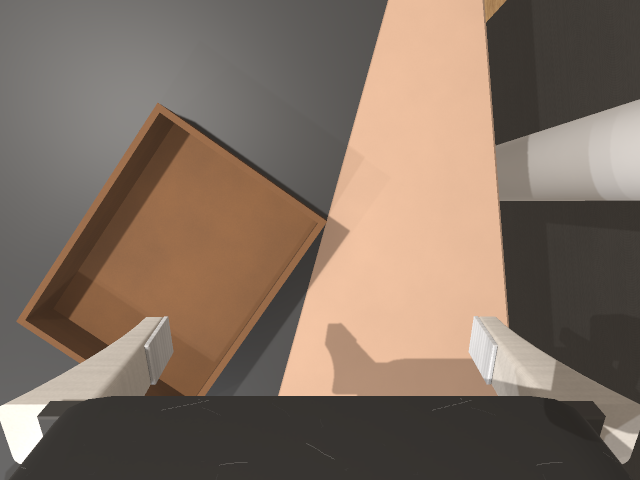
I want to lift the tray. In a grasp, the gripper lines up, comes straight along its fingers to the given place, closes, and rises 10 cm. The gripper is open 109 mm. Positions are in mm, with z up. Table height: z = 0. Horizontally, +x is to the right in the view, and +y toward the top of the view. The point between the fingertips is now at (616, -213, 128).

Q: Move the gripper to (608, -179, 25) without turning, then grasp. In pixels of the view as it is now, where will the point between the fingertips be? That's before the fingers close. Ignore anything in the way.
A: (308, 225)

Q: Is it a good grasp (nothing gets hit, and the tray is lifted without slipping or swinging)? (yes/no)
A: yes
